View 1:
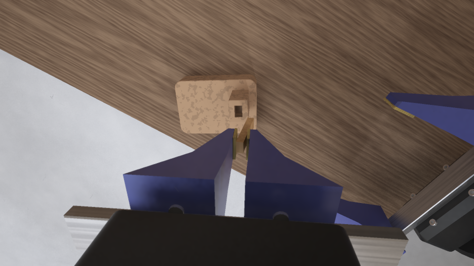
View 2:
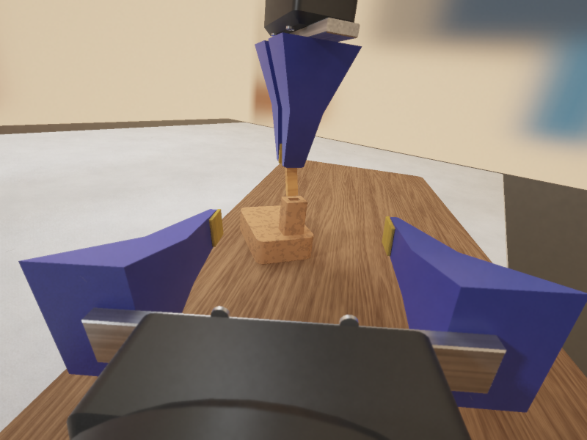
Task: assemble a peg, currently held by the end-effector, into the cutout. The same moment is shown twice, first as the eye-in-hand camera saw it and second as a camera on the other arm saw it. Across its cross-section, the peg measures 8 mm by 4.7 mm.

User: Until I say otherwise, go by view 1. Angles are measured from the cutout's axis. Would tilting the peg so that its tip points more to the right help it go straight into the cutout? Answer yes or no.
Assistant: no
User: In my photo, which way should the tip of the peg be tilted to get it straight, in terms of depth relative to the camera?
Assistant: Away from the camera
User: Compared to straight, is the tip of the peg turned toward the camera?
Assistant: Yes
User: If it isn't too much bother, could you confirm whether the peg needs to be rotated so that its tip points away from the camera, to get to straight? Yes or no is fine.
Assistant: Yes
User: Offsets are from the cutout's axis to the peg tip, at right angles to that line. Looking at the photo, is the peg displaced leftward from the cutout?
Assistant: No
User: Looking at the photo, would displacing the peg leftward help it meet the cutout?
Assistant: Yes
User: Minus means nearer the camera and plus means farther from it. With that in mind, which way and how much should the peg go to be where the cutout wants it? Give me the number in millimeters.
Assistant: -4.7 mm
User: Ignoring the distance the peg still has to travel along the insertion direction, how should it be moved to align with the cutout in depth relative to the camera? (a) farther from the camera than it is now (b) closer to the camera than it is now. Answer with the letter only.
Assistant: b
